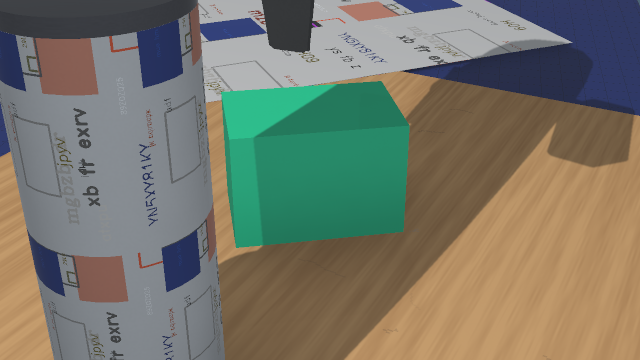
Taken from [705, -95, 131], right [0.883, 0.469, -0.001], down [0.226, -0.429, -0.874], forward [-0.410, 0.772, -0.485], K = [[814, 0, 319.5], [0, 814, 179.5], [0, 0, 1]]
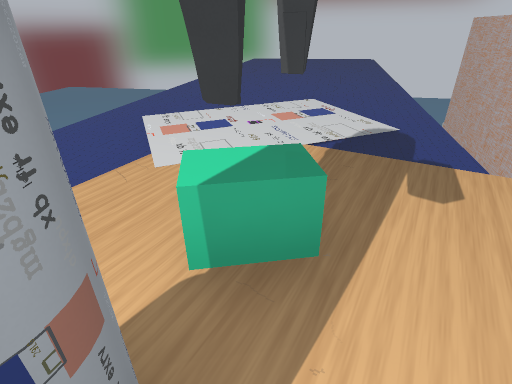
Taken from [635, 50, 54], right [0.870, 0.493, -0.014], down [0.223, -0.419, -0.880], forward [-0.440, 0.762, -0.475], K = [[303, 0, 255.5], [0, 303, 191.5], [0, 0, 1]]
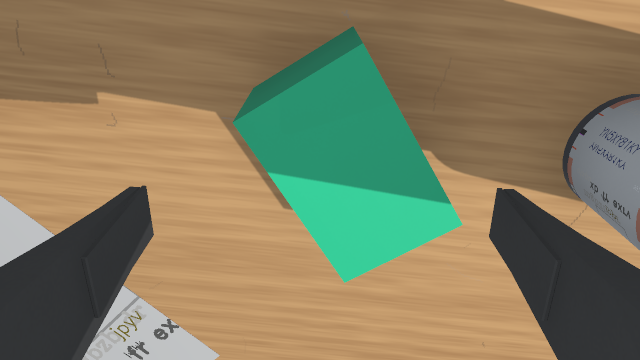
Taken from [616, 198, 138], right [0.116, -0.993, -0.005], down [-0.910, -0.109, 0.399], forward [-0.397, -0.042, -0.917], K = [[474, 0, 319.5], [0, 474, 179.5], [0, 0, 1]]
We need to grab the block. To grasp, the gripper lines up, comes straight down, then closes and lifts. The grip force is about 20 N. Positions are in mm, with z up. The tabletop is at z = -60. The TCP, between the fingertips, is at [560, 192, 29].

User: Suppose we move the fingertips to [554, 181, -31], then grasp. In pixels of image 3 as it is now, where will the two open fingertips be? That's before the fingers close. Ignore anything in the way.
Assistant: [234, 153] and [465, 154]

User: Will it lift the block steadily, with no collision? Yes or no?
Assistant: Yes

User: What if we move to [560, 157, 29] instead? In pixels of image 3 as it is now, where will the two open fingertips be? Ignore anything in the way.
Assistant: [283, 224] and [622, 226]
